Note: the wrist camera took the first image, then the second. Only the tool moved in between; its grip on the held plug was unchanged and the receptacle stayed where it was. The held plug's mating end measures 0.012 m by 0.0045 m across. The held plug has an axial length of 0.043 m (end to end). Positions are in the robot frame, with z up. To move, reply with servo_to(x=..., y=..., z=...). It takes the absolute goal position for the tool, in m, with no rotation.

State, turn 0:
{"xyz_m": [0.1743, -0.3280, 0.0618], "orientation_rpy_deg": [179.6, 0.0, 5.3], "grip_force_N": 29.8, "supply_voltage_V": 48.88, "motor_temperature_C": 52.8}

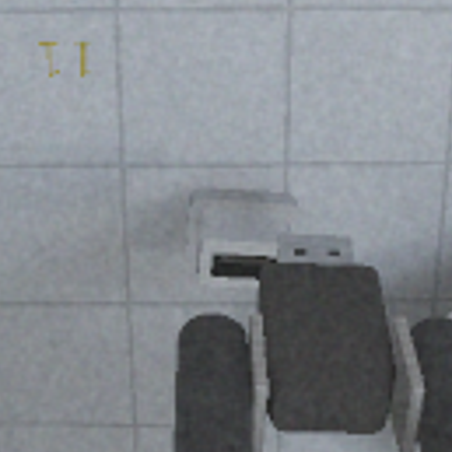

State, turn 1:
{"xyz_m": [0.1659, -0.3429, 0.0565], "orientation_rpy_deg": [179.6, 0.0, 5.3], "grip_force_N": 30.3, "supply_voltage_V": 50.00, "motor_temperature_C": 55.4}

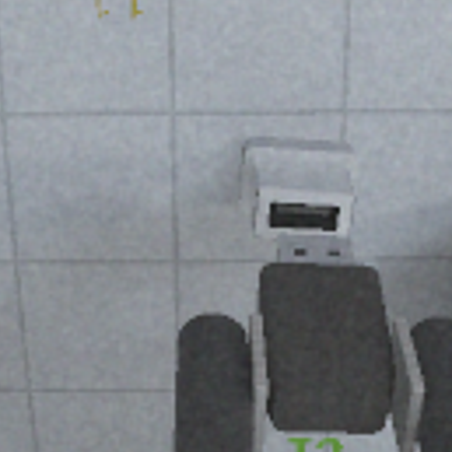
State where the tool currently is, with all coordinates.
[0.1659, -0.3429, 0.0565]

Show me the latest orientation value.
[179.6, 0.0, 5.3]

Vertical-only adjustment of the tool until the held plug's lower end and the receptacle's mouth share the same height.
servo_to(x=0.1659, y=-0.3429, z=0.0393)

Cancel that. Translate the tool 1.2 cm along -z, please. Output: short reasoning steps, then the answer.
Now at [0.1659, -0.3429, 0.0565]
Move by [0.0000, 0.0000, -0.0120]
x: 0.1659 + 0.0000 = 0.1659
y: -0.3429 + 0.0000 = -0.3429
z: 0.0565 - 0.0120 = 0.0445
Answer: servo_to(x=0.1659, y=-0.3429, z=0.0445)
